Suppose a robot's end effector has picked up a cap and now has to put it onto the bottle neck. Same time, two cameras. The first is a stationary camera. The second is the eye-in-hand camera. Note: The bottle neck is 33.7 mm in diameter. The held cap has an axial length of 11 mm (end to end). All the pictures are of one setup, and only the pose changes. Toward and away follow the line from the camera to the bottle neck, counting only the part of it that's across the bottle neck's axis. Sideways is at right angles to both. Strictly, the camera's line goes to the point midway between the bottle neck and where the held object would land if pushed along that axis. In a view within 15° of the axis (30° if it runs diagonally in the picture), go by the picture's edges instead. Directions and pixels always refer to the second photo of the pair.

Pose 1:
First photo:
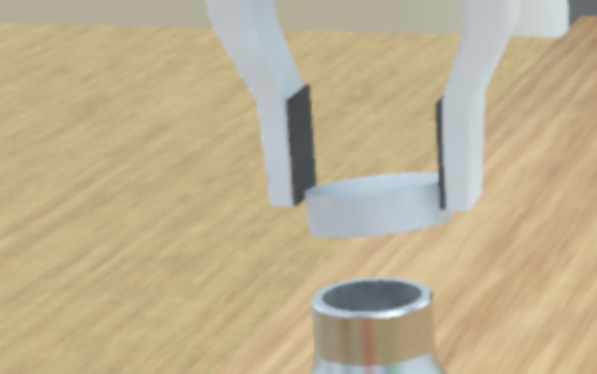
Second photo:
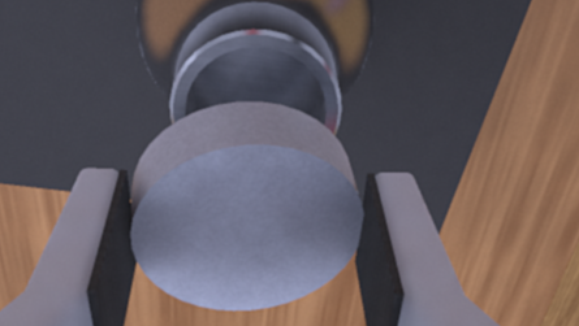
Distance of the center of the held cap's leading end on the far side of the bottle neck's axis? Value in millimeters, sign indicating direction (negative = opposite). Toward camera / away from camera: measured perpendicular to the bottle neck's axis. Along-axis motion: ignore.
6
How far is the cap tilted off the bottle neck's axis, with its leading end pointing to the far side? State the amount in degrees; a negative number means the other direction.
-7

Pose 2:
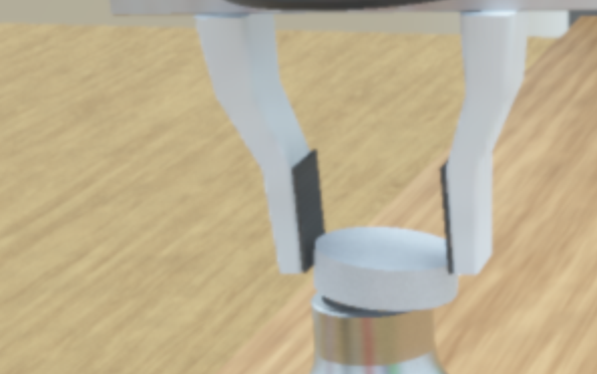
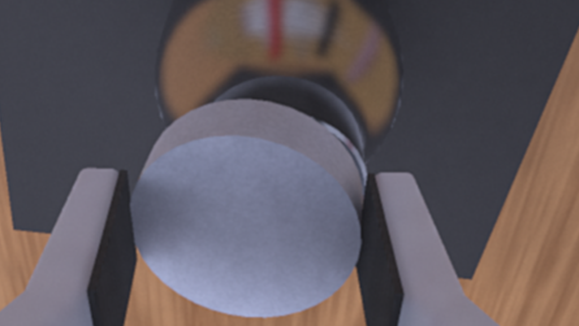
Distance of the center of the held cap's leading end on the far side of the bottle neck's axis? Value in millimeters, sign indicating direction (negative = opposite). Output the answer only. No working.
-2
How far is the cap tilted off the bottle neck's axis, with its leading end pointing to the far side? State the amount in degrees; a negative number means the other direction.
-2

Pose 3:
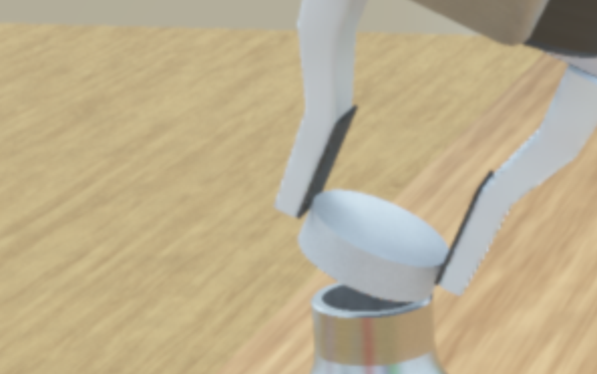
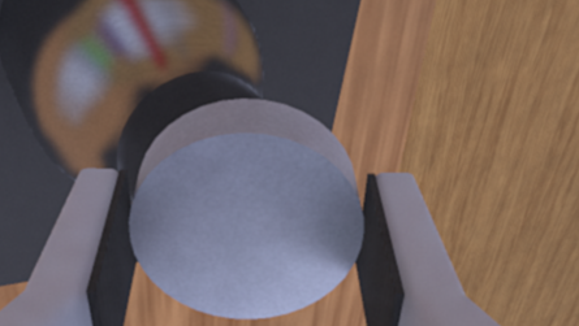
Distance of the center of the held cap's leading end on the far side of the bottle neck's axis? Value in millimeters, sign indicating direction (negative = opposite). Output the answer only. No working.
-3
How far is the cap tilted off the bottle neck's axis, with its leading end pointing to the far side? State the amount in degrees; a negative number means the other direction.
14

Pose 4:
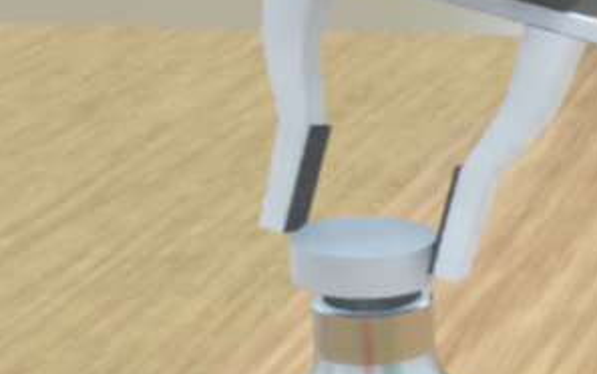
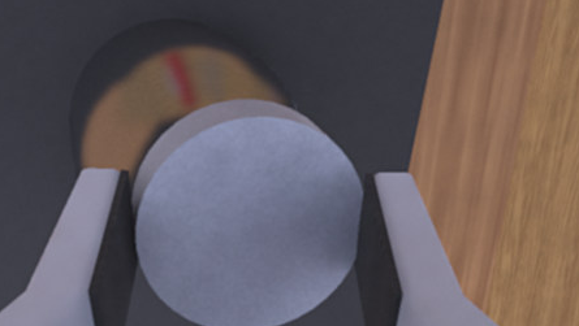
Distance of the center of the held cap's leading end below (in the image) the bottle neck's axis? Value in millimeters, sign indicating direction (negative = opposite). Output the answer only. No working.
-7
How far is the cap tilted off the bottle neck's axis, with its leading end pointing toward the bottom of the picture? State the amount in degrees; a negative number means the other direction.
-1
